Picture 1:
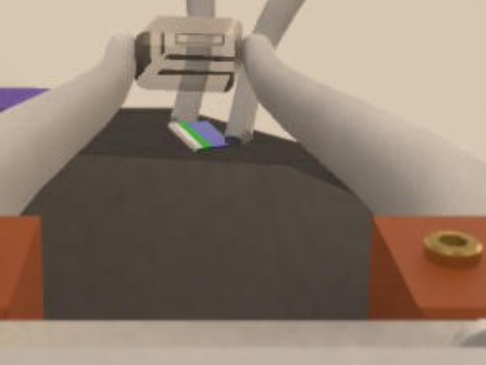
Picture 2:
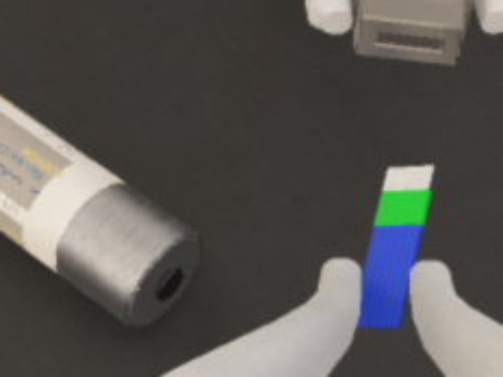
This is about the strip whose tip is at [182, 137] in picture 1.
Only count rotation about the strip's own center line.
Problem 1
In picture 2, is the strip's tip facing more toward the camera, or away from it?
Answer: Away

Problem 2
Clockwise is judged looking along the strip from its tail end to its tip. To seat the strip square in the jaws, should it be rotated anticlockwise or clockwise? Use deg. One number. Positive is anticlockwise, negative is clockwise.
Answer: -30
